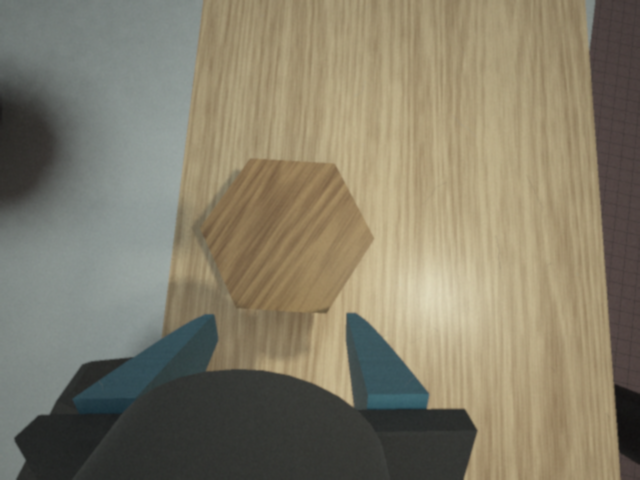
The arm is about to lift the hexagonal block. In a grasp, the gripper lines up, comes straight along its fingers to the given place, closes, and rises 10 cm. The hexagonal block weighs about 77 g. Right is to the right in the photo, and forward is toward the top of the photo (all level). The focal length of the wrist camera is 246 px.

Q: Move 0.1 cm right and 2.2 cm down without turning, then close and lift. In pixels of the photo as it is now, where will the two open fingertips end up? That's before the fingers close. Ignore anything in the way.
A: [235, 315] and [342, 314]

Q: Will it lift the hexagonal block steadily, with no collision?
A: No.

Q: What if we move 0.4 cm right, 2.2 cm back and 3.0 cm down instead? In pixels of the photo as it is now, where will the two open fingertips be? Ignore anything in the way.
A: [245, 355] and [347, 354]

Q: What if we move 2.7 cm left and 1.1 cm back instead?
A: [150, 354] and [281, 353]

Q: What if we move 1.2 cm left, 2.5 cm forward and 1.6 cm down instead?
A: [208, 266] and [318, 265]
